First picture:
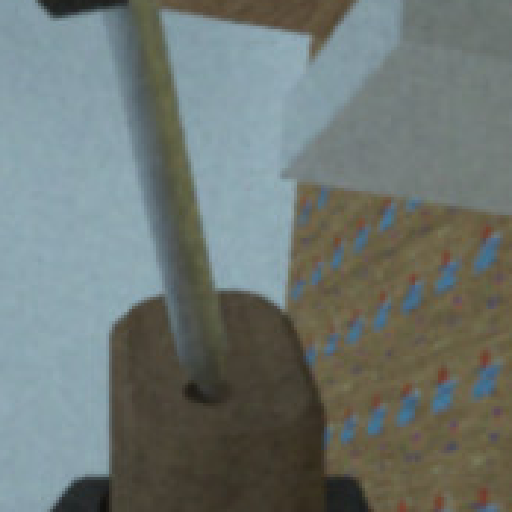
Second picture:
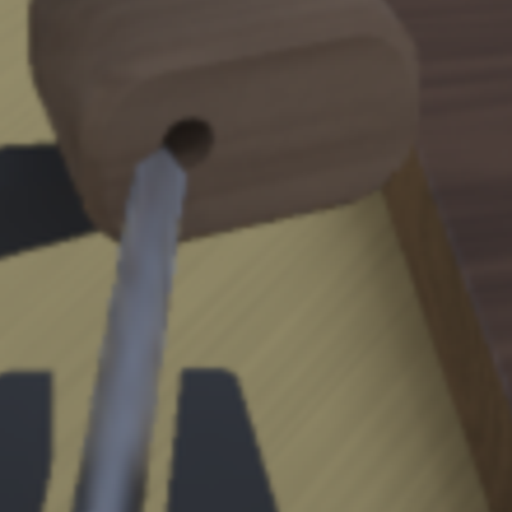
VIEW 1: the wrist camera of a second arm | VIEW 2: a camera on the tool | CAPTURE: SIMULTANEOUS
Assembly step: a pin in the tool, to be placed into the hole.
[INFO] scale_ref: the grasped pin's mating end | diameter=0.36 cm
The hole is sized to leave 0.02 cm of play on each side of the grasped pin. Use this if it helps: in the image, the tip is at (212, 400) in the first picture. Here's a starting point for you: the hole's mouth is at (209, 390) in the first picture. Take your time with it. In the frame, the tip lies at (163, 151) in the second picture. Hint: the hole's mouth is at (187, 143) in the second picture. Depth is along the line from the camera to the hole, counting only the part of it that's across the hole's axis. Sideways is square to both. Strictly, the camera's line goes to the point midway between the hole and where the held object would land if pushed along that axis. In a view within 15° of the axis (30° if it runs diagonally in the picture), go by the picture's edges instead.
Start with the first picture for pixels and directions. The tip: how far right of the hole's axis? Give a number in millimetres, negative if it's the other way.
0
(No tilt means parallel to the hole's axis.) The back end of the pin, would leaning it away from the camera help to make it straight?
Yes
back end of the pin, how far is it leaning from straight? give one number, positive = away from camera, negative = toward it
-20°
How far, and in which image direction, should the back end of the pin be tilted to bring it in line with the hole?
9° to the right
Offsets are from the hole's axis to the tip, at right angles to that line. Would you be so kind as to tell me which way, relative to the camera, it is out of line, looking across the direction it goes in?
Toward the camera
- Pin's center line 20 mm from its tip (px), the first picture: (169, 193)
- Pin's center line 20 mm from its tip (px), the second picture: (143, 280)
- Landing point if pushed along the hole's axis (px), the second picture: (162, 149)
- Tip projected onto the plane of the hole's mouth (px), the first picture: (212, 403)
